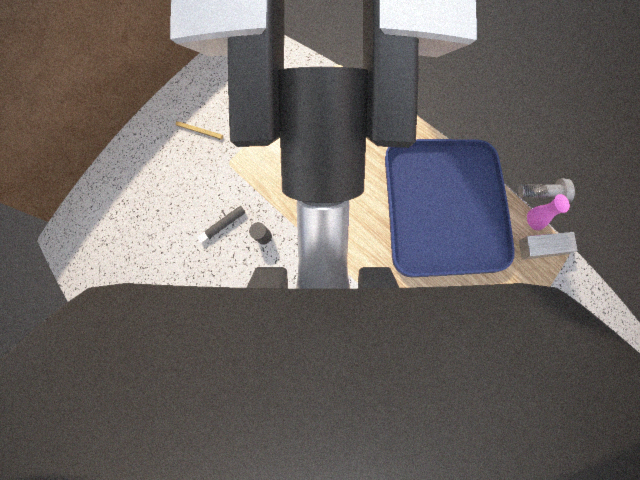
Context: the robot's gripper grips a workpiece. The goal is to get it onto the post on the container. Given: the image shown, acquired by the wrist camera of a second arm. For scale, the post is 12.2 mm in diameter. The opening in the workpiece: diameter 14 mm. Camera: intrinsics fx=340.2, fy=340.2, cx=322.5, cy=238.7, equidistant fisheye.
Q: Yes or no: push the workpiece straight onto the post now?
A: Yes. It's lined up and straight, so push it straight on.
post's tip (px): (322, 199)
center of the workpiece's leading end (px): (323, 190)
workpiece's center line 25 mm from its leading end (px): (323, 77)
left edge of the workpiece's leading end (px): (282, 190)
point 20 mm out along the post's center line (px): (322, 111)
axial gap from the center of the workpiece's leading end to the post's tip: 2.2 mm
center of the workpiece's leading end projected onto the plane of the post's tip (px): (323, 199)
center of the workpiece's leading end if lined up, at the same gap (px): (322, 190)
